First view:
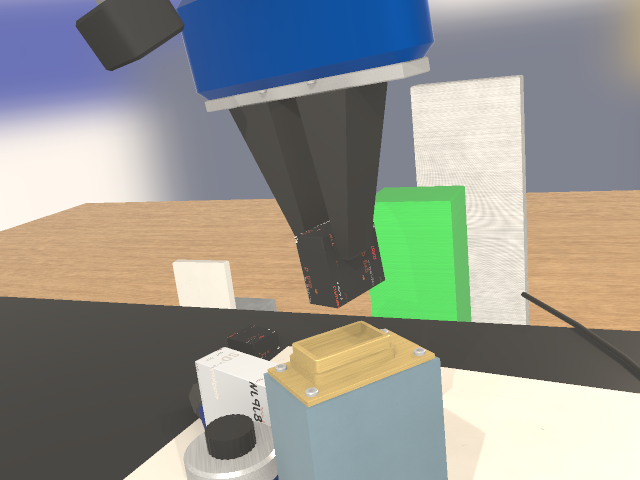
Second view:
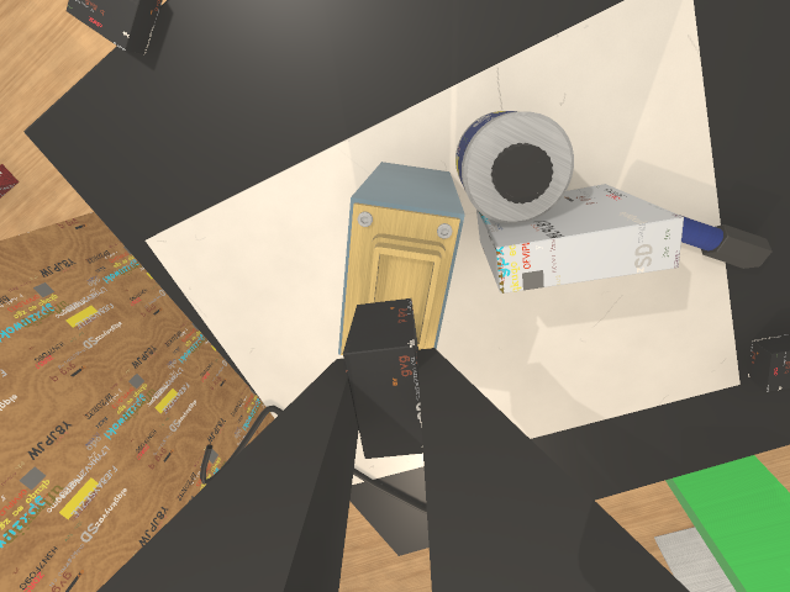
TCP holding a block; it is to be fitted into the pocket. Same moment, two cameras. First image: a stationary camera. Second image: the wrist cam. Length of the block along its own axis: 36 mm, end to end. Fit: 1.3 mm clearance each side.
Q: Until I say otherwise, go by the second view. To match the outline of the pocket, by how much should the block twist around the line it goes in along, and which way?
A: Clockwise, 16°.
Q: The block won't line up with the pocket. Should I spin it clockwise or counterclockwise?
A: Spin it 16° clockwise.
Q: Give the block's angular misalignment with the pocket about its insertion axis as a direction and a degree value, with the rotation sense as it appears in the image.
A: anticlockwise 16 deg
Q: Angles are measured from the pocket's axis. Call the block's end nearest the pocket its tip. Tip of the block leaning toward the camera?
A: No
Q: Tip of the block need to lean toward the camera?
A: Yes
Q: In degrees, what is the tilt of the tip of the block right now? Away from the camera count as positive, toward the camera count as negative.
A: +5°
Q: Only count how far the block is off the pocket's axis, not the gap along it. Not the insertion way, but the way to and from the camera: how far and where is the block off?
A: 7.0 mm too far from the camera
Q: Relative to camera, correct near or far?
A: Near
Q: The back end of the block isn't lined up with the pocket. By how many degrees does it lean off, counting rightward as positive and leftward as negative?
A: +3°
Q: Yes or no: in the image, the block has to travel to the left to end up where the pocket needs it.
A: No
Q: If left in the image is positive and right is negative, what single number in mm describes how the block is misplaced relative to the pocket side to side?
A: +0.9 mm
